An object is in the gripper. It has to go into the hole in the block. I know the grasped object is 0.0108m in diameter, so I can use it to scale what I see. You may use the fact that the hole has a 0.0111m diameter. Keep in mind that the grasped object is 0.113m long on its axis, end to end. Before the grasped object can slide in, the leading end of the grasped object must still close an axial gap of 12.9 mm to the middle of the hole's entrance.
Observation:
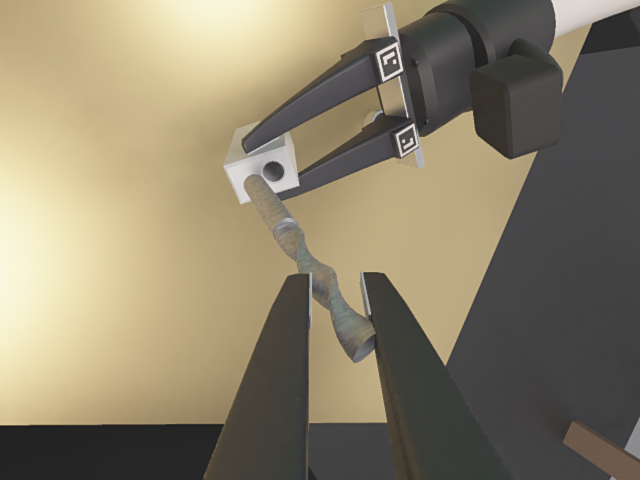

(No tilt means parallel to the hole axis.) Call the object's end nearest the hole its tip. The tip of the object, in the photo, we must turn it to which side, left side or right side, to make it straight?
right
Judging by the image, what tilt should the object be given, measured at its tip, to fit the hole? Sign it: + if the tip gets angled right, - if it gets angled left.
17°
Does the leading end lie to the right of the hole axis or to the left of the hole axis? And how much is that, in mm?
left, 9 mm
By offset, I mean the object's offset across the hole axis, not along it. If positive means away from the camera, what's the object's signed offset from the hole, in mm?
+2 mm
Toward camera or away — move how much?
2 mm toward the camera.
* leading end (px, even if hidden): x=253, y=183
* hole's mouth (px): x=273, y=172
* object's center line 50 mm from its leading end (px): x=286, y=231
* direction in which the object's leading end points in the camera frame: [-0.39, -0.48, 0.79]
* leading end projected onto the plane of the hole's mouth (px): x=255, y=174
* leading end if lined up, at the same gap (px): x=273, y=181
